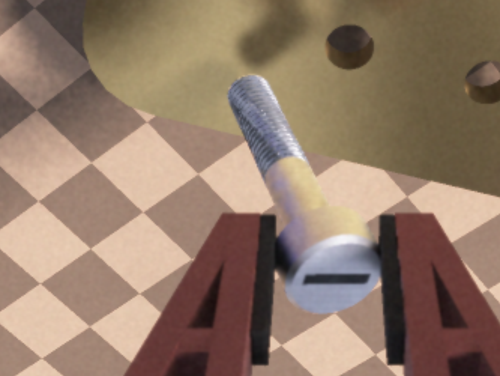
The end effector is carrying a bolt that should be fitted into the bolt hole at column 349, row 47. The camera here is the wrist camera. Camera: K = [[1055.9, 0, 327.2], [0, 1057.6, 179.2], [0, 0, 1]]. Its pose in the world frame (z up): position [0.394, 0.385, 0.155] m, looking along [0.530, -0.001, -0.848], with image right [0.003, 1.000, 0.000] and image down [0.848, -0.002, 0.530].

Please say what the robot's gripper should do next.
Swing the bolt's tail end 19° left and 6° towards the camera, pivoting on its tip. Shift the bolt 13.4 mm right and 4.3 mm towards the camera. Then slide it straight in.

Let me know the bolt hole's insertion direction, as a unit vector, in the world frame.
[0.00, 0.00, -1.00]

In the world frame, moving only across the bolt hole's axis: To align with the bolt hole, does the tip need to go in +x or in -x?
-x

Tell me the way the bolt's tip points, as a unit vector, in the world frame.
[-0.13, -0.31, -0.94]

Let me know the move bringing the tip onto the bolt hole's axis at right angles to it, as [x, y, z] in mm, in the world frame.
[-3.5, 13.6, 0.0]
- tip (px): (248, 92)
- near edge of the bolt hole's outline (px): (351, 24)
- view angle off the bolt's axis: 37°
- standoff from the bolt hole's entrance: 6.5 mm
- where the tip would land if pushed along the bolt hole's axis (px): (251, 70)
